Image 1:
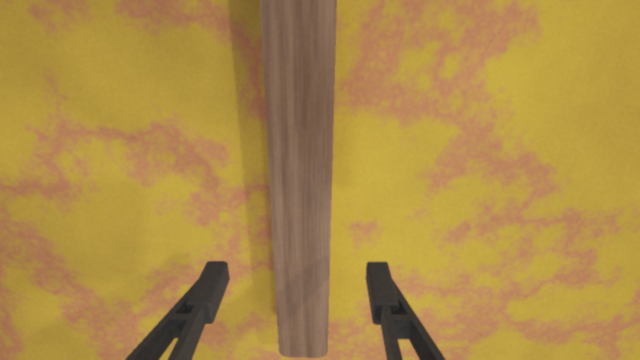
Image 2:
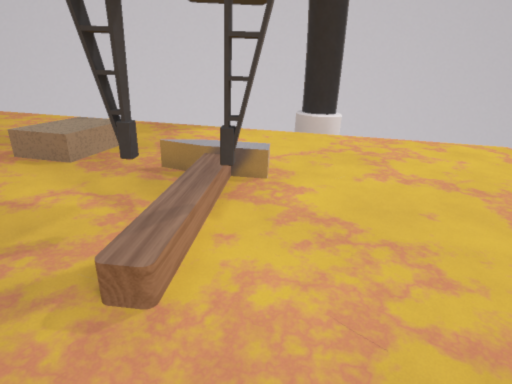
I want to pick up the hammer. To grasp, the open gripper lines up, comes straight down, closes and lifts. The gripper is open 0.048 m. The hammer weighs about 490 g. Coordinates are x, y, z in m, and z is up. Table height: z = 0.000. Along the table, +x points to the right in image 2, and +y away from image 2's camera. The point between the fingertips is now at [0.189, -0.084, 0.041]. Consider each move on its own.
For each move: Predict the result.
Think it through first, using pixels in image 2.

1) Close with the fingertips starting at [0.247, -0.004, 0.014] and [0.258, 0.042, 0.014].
Open fingertips: [272, 169] and [280, 155]
Their height above the table: 0.014 m
Way in: clear.
Between the pads: nothing. They close 0.004 m to the side of it.
Answer: The fingers miss it, and close on air.

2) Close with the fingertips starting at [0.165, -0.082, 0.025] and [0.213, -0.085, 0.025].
Open fingertips: [139, 184] and [220, 190]
Their height above the table: 0.025 m
Way in: clear.
Between the pads: nothing. They close 0.006 m short of it.
Answer: The fingers miss it, and close on air.
